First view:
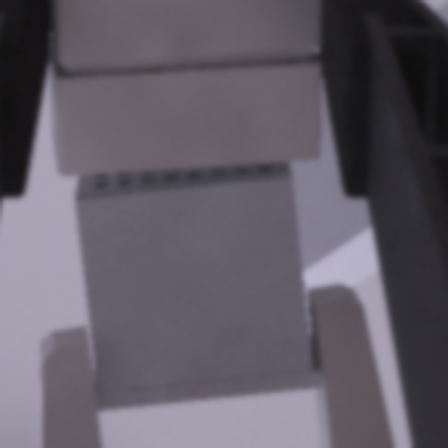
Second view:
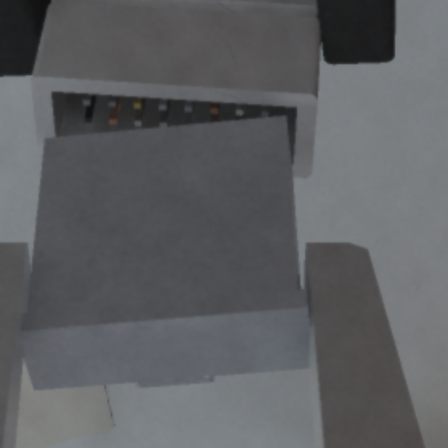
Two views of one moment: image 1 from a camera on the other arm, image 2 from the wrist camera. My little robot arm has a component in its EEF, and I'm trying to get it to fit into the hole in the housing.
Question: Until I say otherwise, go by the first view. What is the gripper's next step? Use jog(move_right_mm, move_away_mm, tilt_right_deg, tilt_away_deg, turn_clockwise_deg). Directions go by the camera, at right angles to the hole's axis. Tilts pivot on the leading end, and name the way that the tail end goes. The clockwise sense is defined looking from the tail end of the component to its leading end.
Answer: jog(0.0, 0.1, -6, 3, 7)

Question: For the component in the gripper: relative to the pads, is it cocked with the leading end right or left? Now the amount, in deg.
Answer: 0°

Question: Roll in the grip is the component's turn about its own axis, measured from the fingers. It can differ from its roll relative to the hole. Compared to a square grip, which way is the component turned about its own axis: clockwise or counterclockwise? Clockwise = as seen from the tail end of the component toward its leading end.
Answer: Counterclockwise
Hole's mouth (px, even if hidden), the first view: [183, 142]
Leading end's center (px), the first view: [183, 171]
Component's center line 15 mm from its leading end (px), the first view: [197, 302]
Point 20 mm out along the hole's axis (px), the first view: [183, 312]
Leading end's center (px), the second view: [169, 153]
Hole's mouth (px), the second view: [174, 128]
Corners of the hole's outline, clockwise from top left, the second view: [50, 91], [297, 107], [293, 164], [56, 148]
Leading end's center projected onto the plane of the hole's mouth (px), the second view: [173, 128]
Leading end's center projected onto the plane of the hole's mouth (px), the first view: [183, 142]

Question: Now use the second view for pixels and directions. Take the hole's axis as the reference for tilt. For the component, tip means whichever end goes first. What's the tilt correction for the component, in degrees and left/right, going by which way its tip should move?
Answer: 5° right

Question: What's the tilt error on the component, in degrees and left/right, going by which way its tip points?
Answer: 5° left
